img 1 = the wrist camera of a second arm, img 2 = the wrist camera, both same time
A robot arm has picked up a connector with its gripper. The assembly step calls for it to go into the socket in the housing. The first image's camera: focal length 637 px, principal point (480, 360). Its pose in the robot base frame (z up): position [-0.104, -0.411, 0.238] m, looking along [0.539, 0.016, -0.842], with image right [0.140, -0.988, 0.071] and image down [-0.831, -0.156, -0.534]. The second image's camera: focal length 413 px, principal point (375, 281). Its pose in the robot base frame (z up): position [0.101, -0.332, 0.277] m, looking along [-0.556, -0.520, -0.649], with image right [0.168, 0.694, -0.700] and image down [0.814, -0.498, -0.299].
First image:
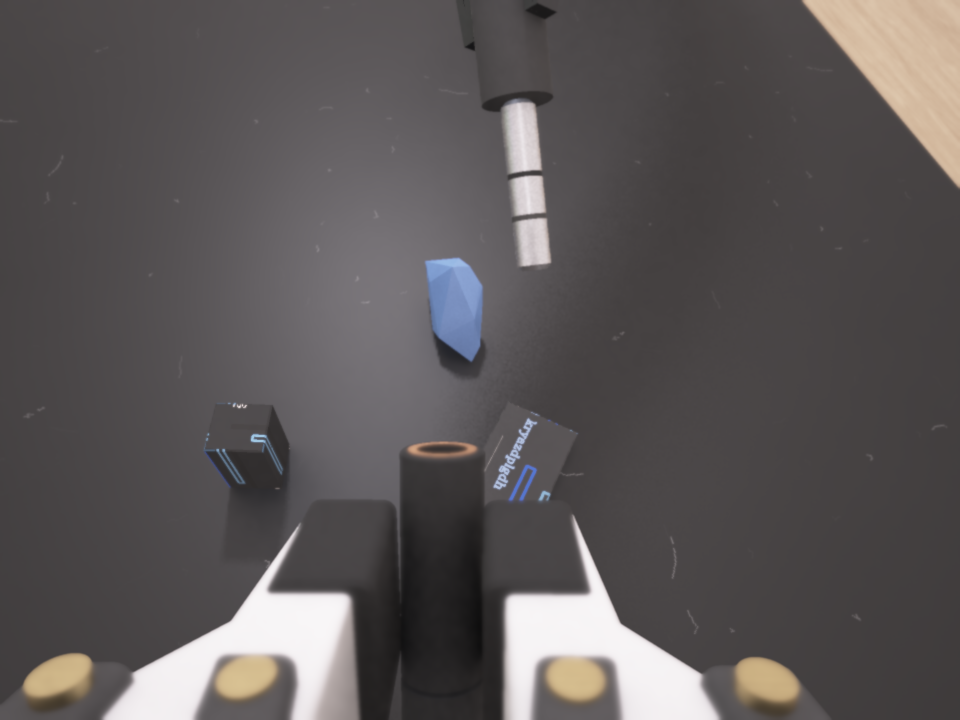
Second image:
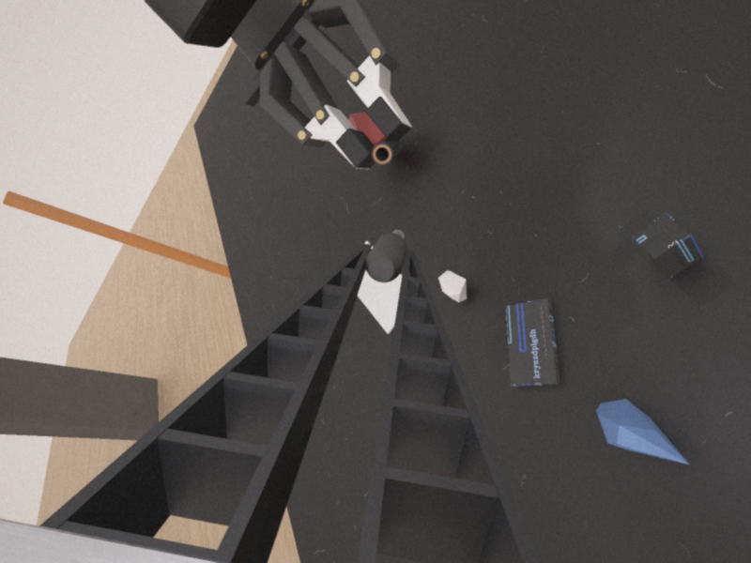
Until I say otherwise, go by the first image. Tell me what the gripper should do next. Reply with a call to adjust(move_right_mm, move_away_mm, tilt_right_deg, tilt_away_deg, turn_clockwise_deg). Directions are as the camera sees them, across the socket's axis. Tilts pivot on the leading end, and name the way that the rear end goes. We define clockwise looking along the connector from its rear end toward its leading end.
adjust(-14.4, -33.5, 7, 4, 0)
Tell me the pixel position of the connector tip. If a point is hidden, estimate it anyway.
(534, 270)
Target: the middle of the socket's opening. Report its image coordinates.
(442, 449)
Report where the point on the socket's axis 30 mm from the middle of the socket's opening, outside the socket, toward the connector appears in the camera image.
(441, 226)
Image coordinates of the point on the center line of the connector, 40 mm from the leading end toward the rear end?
(511, 43)
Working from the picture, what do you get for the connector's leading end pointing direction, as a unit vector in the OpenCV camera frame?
[0.12, 0.98, 0.13]
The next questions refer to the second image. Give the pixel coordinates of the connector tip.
(397, 236)
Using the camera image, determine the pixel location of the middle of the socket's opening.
(382, 154)
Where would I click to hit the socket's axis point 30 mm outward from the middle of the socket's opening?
(371, 162)
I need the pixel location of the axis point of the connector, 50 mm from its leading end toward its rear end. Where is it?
(386, 259)
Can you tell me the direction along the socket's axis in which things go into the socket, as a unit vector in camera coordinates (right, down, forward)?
[0.17, -0.40, 0.90]
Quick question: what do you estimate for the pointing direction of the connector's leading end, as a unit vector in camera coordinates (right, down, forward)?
[0.13, -0.27, 0.95]
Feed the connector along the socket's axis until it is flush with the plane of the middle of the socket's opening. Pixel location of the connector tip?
(403, 221)
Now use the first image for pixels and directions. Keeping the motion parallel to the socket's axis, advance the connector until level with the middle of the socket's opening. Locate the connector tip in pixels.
(533, 413)
